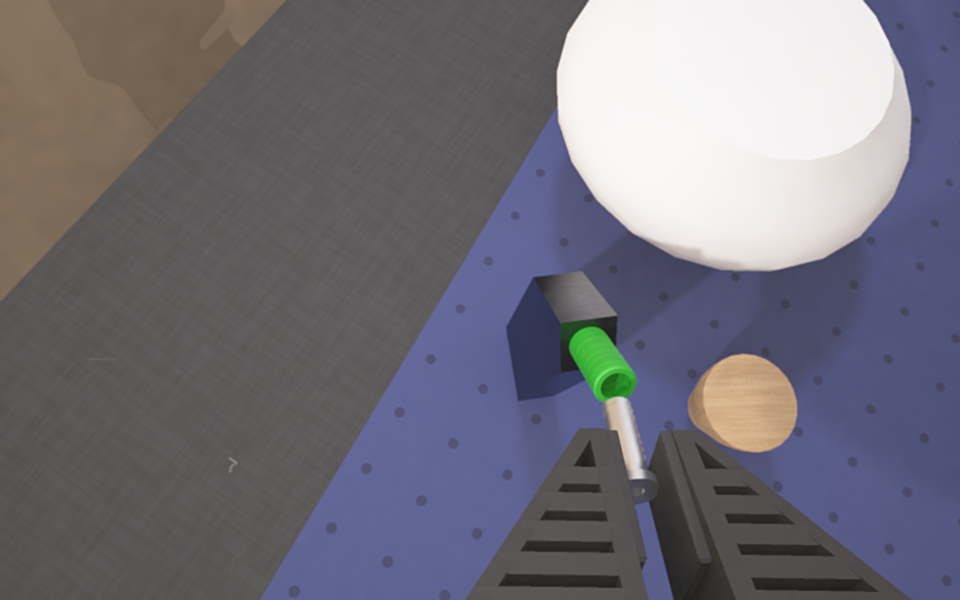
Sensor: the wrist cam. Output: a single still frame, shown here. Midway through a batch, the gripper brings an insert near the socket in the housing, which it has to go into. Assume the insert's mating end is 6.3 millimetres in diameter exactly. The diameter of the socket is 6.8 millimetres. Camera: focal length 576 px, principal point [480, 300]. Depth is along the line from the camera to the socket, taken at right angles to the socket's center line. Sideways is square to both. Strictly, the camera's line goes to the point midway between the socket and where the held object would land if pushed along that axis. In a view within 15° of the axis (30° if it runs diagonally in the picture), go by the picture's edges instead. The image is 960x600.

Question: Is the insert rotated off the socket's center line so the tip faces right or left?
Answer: right

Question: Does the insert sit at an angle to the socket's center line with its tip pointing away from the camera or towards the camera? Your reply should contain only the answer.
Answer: towards

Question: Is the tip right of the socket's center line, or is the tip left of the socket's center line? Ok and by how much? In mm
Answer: left, 2.2 mm

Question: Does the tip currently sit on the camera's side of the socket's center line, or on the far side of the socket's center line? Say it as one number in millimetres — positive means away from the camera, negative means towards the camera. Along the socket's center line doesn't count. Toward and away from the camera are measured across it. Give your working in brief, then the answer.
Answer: Tip at [616, 406], socket at [615, 386]
Gap along the axis ≈ 2.1 mm
Pushed straight in, it lands at [613, 401]
Its miss has a component of 11.5 px away from the camera
Scale that way ≈ 3.61 px/mm
Offset = 11.5 / 3.61 = 3.2 mm
=> 3.2

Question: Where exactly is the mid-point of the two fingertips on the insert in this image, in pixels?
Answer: [630, 455]

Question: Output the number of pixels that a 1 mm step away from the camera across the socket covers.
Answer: 3.6

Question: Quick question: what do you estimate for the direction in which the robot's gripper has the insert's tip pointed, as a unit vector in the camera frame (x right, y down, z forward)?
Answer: [0.00, -0.62, 0.78]

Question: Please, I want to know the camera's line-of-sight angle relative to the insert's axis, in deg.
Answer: 50 deg

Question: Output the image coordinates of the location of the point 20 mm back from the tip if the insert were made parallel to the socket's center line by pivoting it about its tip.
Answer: [655, 470]
